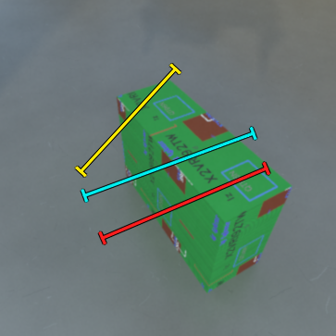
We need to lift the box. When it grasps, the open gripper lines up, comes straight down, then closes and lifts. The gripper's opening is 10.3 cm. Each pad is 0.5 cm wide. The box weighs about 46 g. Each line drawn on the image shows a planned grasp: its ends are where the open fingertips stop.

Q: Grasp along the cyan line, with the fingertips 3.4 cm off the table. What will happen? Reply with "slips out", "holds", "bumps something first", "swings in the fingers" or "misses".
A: holds
